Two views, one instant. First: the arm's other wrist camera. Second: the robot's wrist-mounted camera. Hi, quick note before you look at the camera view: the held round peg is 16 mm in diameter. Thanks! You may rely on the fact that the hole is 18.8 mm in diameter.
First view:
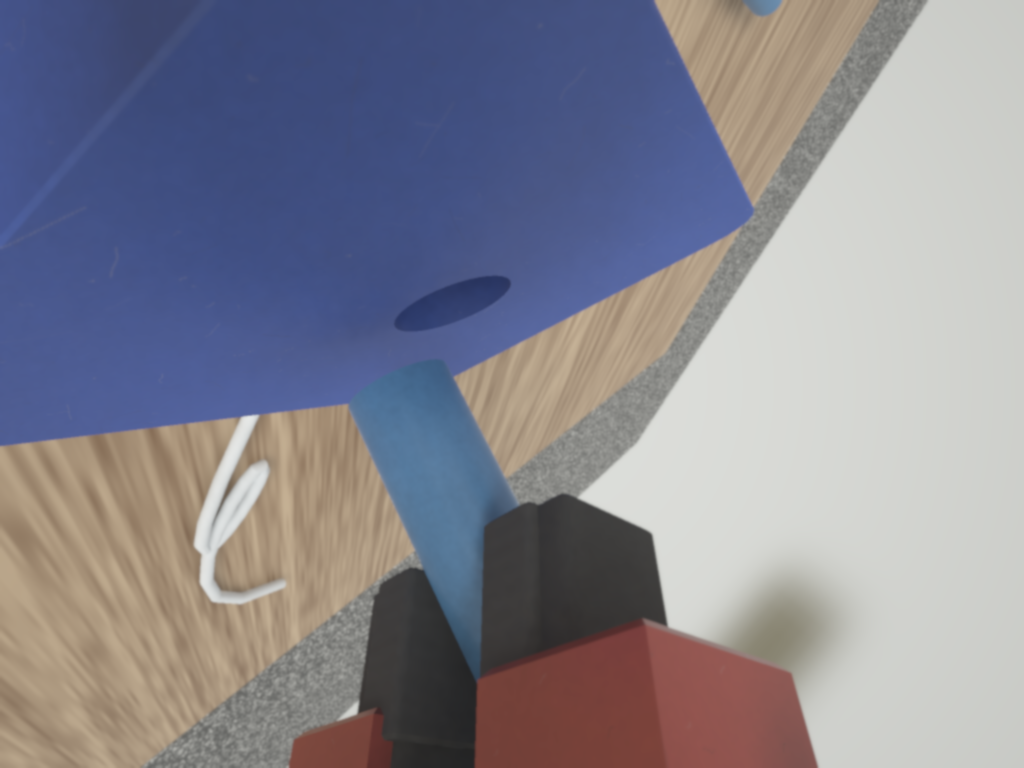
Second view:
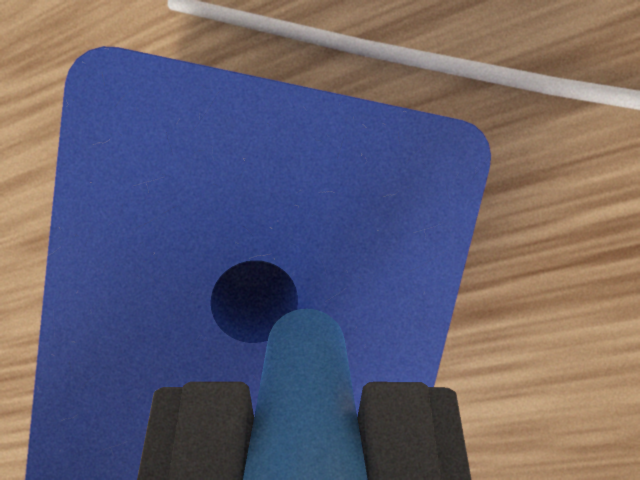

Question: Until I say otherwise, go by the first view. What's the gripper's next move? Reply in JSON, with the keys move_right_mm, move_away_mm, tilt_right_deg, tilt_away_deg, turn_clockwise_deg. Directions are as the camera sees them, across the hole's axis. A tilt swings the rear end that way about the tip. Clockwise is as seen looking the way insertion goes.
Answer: {"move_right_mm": 12.1, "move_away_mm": -2.1, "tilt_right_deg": -6, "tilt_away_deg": 5, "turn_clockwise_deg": 0}
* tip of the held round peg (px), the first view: (398, 386)
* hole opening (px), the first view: (453, 305)
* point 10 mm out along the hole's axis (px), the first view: (477, 365)
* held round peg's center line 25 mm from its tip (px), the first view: (473, 537)
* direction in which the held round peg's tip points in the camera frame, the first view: [-0.46, -0.86, 0.20]
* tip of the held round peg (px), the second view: (306, 345)
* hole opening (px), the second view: (254, 302)
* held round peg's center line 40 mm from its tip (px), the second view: (305, 462)
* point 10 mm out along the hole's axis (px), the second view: (256, 319)
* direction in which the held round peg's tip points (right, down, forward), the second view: [-0.02, -0.22, 0.98]
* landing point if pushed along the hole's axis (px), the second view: (301, 329)
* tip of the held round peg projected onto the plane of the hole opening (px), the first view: (379, 336)

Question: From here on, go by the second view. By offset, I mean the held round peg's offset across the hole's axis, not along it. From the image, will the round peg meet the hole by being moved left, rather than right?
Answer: Yes
